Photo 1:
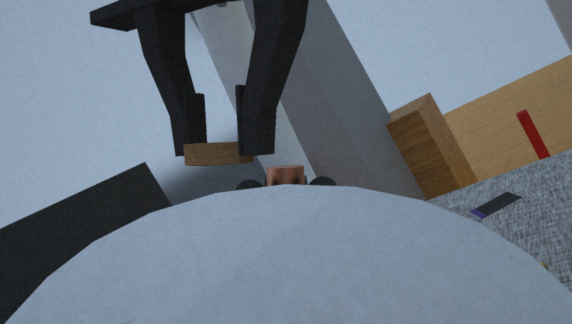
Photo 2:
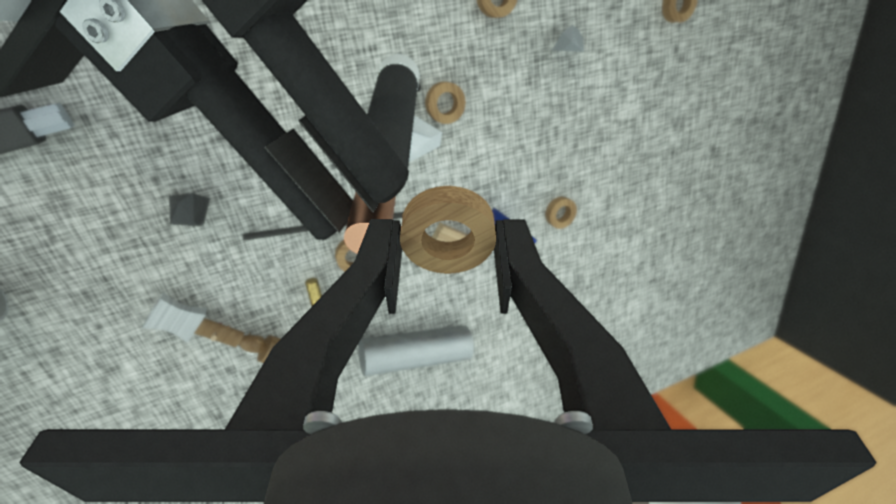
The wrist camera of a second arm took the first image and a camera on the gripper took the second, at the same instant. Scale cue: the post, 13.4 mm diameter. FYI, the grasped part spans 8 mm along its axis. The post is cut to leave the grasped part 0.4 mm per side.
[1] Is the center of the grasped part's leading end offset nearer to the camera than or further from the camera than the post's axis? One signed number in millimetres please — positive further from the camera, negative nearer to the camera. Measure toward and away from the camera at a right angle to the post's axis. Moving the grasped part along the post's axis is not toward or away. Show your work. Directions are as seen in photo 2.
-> Photo 2: leading end at (448, 222), post at (366, 240)
Photo 1: leading end at (220, 163), post at (285, 166)
Let g be the gap along the axis, d the offset away from photo 2's camera, and s the offset to the right in photo 2
s ≈ 22.4 mm
In photo 2 it looks -9.0 mm out along the axis: 0.69 g + 0.72 d - 0.09 s = -9.0
In photo 1 it looks 2.4 mm out along the axis: 1.0 g + 0.06 d + 0.06 s = 2.4
Solving: g = 1.7 mm, d = -11.4 mm
=> -11.4
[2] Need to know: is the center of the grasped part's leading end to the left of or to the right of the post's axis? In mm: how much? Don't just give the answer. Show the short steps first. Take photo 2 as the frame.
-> Leading end at (448, 222), post at (366, 240)
Gap along the axis ≈ 1.8 mm
Pushed straight on, it lands at (448, 218)
Its miss has a component of 78.4 px to the right
Scale that way ≈ 3.51 px/mm
Offset = 78.4 / 3.51 = 22.3 mm
=> right, 22.3 mm
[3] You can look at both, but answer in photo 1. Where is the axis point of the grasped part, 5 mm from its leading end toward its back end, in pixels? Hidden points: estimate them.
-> (219, 149)
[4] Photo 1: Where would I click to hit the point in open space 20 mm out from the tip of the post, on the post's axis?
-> (282, 109)
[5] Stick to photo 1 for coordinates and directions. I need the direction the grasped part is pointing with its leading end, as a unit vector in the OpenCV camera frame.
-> [0.05, 1.00, 0.07]
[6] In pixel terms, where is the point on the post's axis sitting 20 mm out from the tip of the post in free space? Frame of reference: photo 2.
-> (356, 292)
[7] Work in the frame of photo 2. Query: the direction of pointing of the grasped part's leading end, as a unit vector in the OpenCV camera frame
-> [0.00, -0.70, 0.72]
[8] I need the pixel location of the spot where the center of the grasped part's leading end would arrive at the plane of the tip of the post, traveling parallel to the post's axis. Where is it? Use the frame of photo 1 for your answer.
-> (220, 167)
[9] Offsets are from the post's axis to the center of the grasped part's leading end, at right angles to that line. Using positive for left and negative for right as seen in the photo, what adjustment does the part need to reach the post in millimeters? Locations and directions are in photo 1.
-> -23.4 mm
